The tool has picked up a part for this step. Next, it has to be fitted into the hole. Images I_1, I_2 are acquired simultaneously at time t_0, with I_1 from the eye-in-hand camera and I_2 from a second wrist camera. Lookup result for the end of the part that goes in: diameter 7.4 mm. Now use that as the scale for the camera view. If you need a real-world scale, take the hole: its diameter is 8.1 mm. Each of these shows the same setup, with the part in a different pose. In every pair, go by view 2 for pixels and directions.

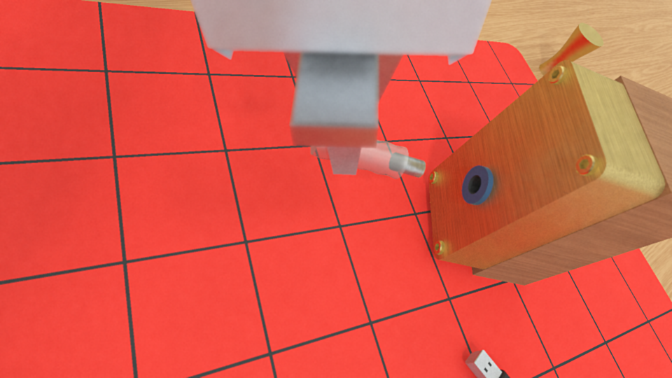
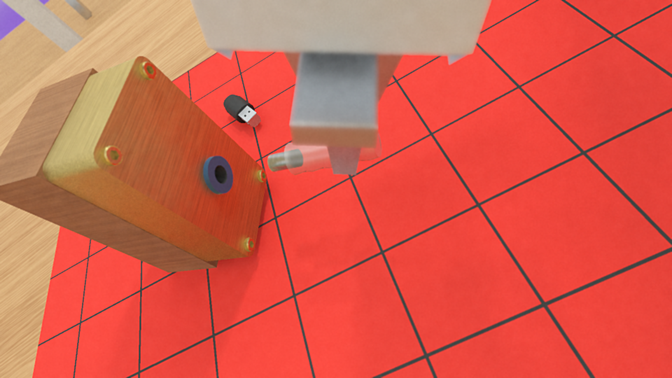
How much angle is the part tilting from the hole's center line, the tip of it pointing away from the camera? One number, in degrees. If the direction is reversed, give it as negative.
0

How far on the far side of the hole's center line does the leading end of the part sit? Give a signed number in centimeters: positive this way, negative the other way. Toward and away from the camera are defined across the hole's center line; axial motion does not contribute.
0.00
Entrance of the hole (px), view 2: (221, 174)
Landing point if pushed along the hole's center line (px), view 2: (221, 174)

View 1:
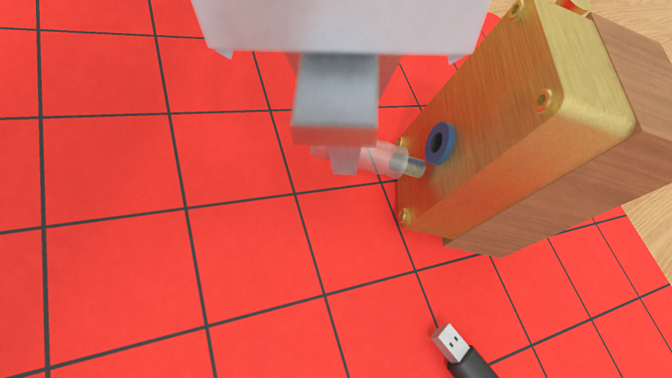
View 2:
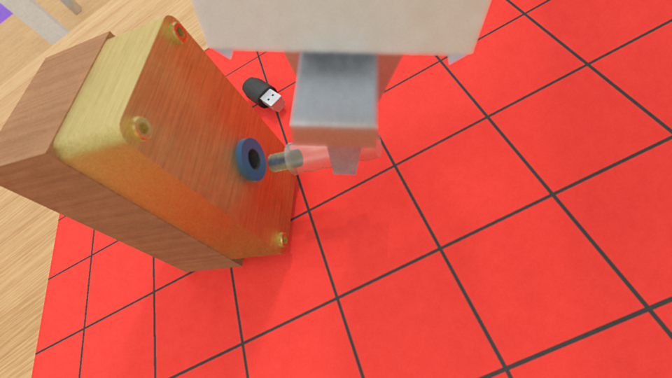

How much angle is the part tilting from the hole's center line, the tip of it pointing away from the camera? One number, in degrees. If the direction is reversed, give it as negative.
1

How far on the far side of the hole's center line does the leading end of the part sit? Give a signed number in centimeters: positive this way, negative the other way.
1.25
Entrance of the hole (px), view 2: (254, 159)
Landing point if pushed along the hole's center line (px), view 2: (271, 163)

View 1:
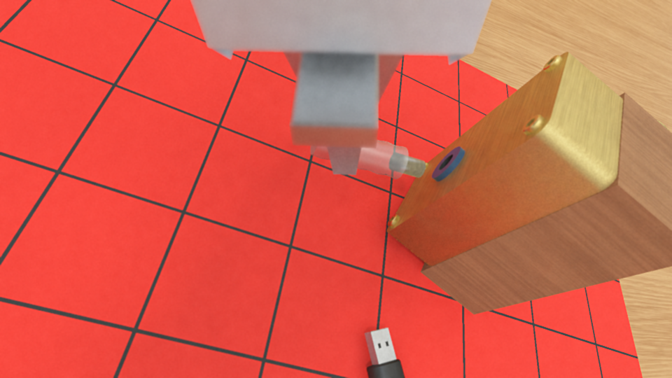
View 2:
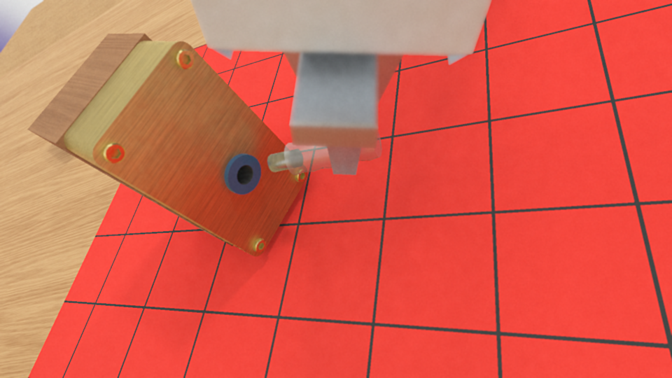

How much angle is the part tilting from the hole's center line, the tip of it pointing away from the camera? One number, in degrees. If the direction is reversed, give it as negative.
-12

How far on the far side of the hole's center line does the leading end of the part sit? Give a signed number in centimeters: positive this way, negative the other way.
0.59
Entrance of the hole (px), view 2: (245, 174)
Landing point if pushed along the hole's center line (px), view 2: (261, 160)
